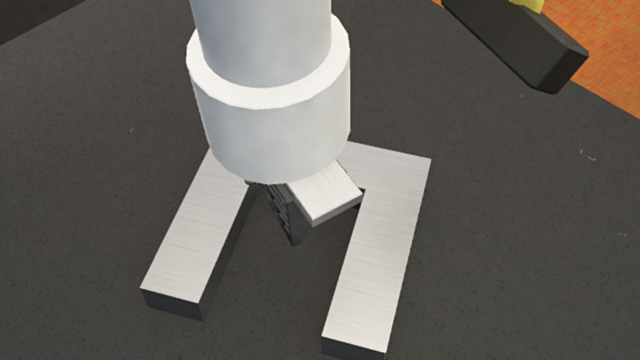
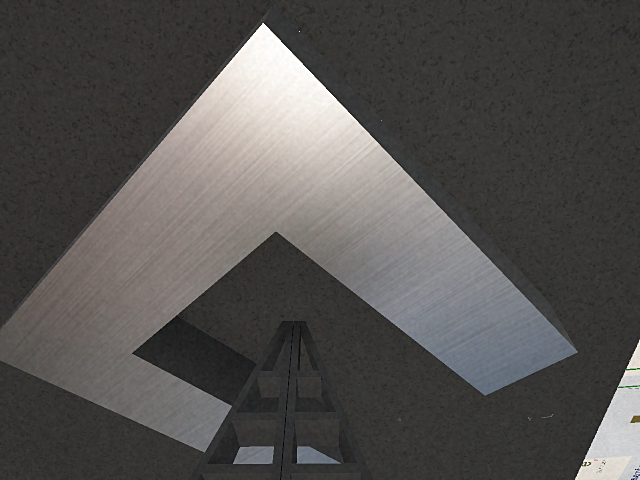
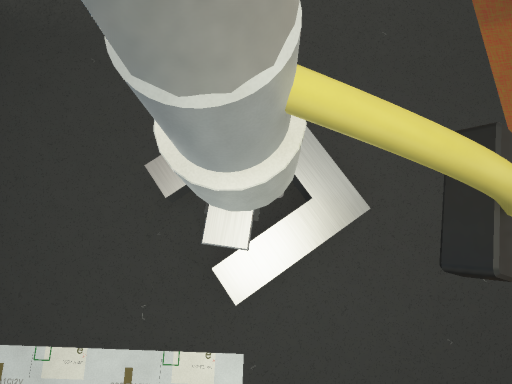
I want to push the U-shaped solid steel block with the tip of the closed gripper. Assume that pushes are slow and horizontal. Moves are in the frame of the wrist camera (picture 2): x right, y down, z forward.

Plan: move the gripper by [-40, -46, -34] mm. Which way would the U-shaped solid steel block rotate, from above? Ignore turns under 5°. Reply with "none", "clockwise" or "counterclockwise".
none

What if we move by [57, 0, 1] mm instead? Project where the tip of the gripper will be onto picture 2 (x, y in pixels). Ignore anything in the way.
[480, 325]

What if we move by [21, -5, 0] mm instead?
[363, 308]
